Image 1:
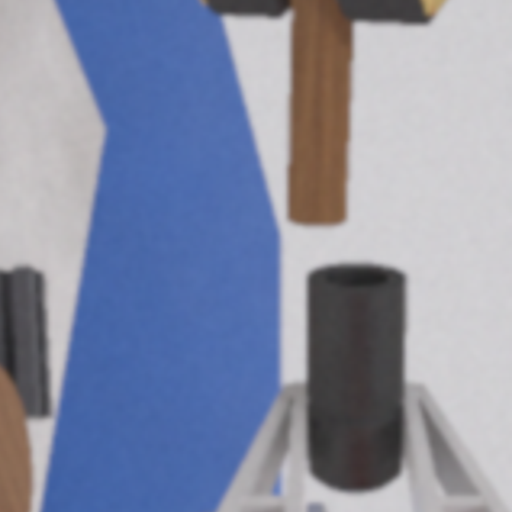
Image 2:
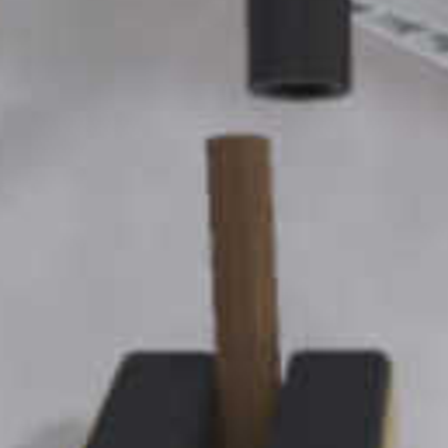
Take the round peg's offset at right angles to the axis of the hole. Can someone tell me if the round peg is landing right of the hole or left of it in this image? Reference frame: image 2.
It's landing left of it.
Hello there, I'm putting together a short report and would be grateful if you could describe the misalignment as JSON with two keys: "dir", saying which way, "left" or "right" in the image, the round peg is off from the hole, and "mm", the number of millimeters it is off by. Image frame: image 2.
{"dir": "left", "mm": 6}
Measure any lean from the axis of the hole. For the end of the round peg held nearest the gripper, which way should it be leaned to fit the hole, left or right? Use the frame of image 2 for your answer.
left
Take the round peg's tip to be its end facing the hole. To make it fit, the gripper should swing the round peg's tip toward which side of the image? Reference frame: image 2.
Right
